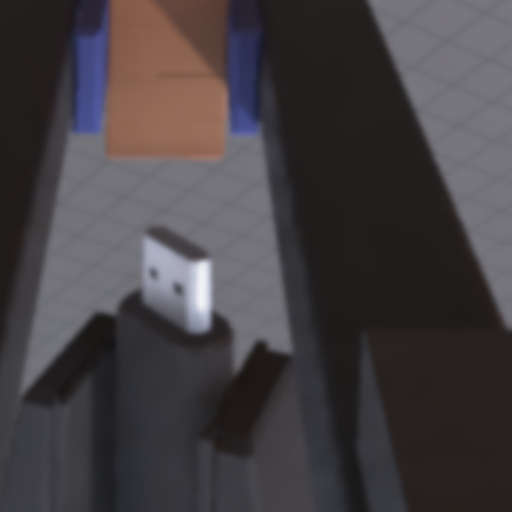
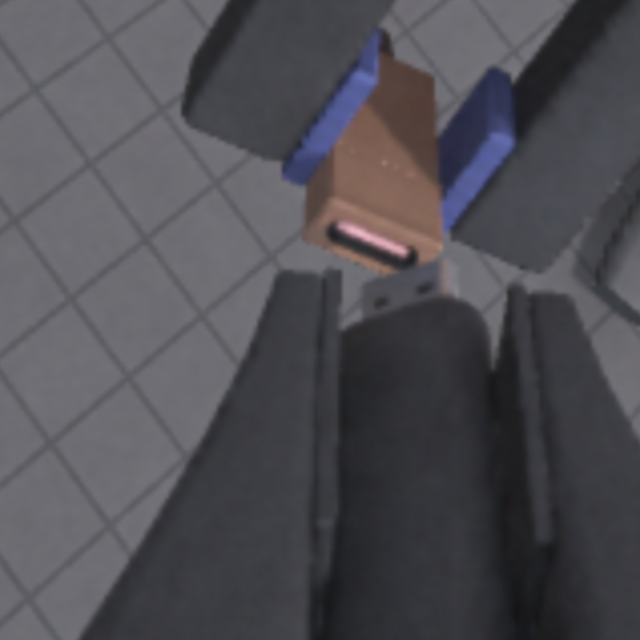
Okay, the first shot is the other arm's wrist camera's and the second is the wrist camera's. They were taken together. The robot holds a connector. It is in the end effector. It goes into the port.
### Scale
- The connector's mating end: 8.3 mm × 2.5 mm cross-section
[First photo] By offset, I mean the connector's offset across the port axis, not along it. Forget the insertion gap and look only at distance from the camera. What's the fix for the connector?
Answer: Move it away from the camera.
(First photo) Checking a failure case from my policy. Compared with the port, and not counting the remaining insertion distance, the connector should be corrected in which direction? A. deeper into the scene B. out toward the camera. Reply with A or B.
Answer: A
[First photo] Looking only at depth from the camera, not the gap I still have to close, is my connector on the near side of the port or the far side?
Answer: It's on the near side.
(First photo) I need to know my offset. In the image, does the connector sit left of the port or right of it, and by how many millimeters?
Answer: Right of it, 1.3 mm
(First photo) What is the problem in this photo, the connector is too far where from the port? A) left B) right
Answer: B
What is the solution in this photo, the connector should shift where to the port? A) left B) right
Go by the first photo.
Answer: A
